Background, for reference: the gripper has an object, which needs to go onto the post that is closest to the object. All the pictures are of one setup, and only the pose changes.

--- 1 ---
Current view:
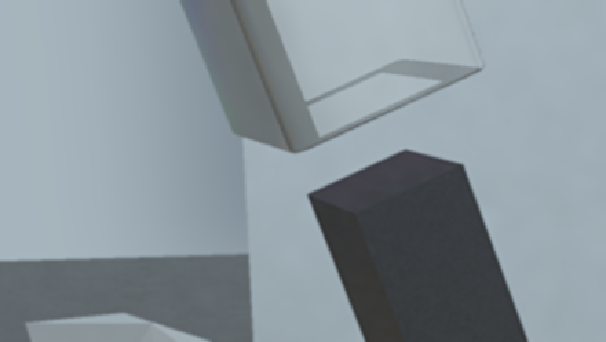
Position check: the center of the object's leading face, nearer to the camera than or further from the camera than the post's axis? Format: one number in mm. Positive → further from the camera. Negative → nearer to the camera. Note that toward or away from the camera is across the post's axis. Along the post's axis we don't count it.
0

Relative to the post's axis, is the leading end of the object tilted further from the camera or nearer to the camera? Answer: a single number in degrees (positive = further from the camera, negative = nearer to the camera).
0

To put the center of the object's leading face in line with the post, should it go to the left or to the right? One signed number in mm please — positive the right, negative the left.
0

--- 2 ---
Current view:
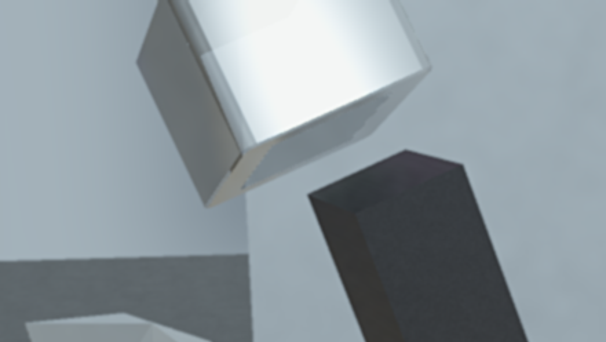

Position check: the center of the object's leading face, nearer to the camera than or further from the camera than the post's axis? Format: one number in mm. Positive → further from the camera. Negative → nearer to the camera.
-1

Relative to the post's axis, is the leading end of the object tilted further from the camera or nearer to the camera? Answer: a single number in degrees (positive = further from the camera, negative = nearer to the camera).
-18

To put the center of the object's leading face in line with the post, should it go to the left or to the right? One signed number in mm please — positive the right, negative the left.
6

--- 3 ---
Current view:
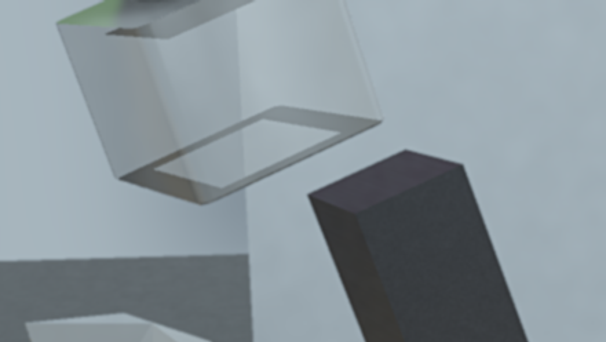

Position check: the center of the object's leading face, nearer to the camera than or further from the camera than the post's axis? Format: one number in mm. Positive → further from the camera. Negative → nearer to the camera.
-3

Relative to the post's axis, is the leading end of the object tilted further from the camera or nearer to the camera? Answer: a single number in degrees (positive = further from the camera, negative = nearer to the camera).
3

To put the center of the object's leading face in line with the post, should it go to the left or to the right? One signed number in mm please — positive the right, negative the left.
13

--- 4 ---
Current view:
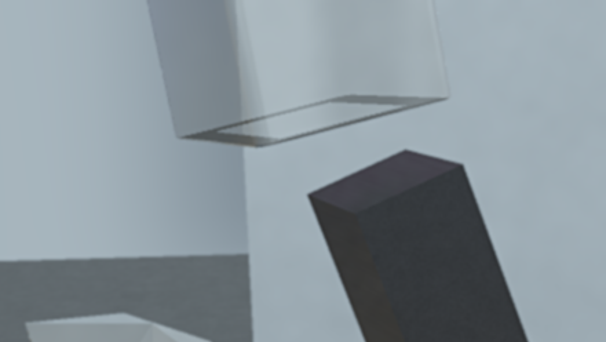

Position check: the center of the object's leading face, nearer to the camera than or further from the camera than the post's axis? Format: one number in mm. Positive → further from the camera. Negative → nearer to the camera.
-2

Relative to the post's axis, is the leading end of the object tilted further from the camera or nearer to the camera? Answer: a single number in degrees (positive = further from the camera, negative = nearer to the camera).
-3

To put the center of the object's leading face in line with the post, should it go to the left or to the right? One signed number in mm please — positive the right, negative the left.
5
